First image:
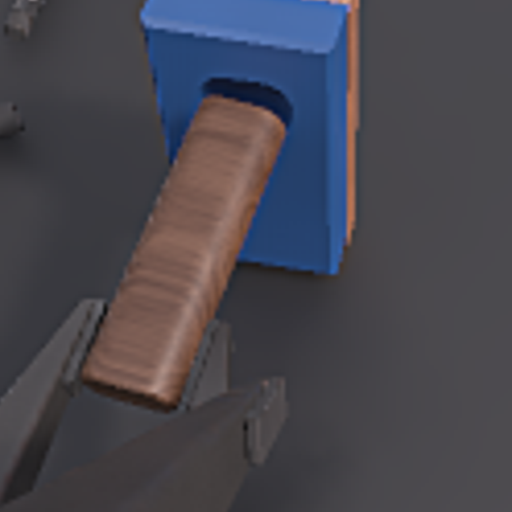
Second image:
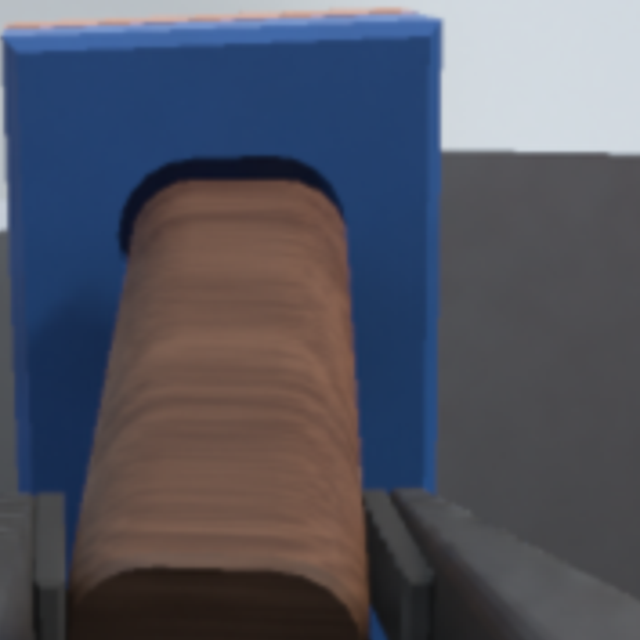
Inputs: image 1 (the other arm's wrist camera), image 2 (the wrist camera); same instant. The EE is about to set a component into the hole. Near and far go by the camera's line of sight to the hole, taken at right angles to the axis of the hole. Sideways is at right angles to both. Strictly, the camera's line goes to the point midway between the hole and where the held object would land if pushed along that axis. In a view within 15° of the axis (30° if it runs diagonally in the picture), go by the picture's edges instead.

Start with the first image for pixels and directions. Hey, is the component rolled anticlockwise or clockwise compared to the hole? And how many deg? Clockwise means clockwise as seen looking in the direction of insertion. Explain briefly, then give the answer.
Across its leading end, its midline runs from [204, 107] to [283, 127]
Matched to the hole, that would run from [205, 107] to [283, 127]
So it's rolled about 1° clockwise
Answer: clockwise, 1°
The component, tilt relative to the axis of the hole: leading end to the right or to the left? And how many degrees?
right, 2°
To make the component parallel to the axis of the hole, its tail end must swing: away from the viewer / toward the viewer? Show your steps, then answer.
If it were straight, the component would be seen about 45° from end-on
It's seen about 60° from end-on
Its tail end leans 60 - 45 = 15° away from the viewer, so its leading end points toward the viewer
Answer: toward
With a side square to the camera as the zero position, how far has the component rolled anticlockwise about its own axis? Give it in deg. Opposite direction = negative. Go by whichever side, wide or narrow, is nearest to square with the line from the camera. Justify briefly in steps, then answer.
Across its leading end, its midline runs from [204, 107] to [283, 127]
Square to the camera, that would run from [204, 99] to [282, 134]
So it's rolled about 20° anticlockwise
Answer: 20
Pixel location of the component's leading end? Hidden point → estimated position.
[244, 117]
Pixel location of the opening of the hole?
[245, 105]
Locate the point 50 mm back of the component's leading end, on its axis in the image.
[165, 304]
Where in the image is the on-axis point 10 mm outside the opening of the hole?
[234, 134]
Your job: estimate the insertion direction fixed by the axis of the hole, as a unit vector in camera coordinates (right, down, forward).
[0.15, -0.81, 0.57]
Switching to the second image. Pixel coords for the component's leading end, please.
[238, 242]
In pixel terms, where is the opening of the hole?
[231, 232]
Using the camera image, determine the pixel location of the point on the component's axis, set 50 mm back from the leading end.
[223, 487]
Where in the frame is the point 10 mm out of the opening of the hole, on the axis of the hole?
[240, 248]
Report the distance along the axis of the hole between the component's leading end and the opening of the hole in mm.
3.4 mm
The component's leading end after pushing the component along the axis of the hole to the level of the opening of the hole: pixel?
[235, 237]
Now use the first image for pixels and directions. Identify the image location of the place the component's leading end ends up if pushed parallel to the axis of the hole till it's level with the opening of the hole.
[247, 107]
